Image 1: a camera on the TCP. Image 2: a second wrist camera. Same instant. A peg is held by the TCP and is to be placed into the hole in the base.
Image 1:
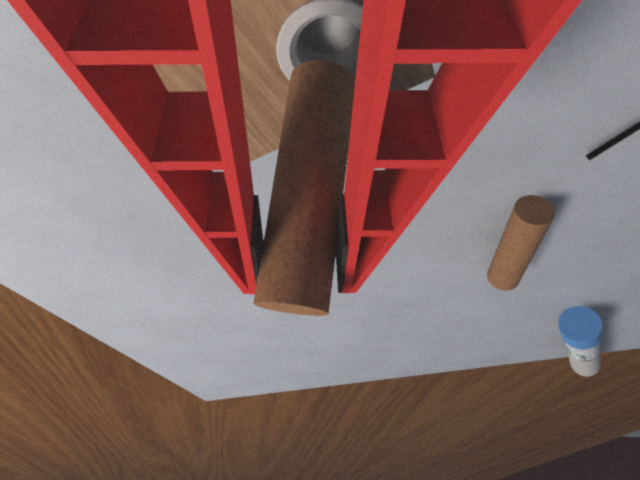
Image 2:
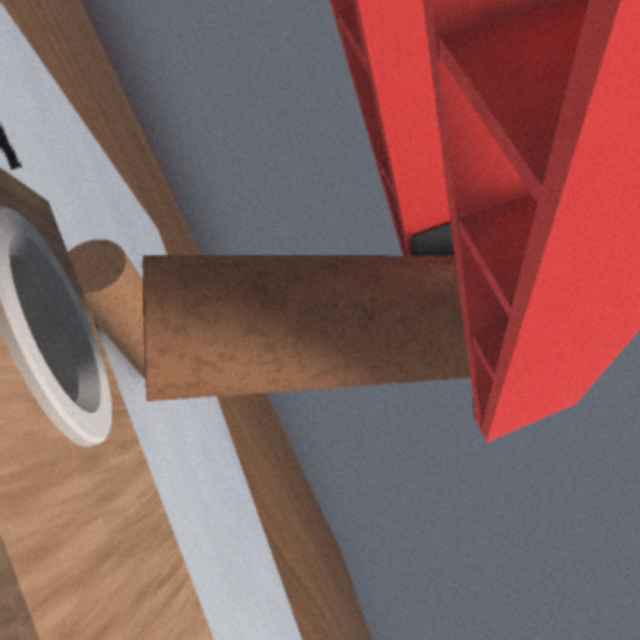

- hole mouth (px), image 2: (58, 324)
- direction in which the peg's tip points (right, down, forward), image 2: [-0.90, 0.02, -0.43]
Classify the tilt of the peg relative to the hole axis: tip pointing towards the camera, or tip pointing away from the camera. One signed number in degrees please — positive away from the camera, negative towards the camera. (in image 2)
-10
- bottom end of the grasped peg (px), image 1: (323, 81)
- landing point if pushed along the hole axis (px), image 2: (74, 352)
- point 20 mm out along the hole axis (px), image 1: (333, 102)
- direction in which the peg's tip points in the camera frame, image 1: [0.13, -0.95, 0.27]
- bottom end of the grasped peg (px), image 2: (144, 328)
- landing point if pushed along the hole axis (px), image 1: (322, 63)
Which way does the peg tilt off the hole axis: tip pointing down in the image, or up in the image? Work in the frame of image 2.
up
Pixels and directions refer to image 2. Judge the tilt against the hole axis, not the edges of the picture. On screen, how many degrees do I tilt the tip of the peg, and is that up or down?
19°, down
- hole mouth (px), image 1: (330, 52)
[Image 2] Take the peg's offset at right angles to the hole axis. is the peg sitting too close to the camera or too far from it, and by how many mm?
too far from the camera, 1 mm
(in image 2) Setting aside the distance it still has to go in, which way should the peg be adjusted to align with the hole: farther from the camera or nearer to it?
Nearer
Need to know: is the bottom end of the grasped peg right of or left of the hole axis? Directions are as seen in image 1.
left
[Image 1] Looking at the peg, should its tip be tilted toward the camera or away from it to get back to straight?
away
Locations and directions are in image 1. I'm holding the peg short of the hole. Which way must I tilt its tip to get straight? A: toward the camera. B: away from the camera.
B
